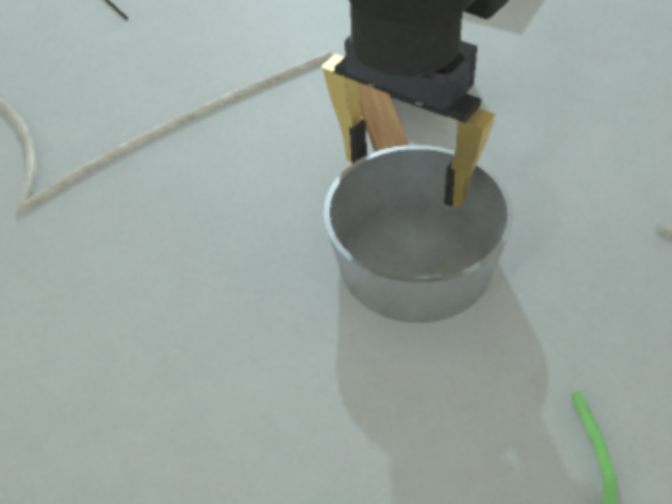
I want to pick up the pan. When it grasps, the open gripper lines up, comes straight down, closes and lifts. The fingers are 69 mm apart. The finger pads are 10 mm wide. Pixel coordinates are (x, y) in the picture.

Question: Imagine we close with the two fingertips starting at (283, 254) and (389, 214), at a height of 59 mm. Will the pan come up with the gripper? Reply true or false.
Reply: false
